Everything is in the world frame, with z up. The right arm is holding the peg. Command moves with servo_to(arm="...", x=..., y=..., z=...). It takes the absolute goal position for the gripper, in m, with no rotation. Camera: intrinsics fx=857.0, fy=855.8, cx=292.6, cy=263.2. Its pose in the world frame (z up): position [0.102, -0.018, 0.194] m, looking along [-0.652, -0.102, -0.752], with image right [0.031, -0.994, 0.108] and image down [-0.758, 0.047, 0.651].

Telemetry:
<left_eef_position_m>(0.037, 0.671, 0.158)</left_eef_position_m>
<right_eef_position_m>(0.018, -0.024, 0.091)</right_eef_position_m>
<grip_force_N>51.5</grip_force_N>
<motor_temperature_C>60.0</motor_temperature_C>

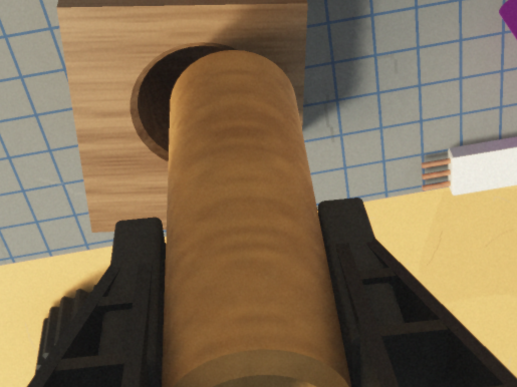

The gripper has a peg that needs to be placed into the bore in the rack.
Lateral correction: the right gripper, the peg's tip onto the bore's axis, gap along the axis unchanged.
servo_to(arm="right", x=0.016, y=-0.019, z=0.091)
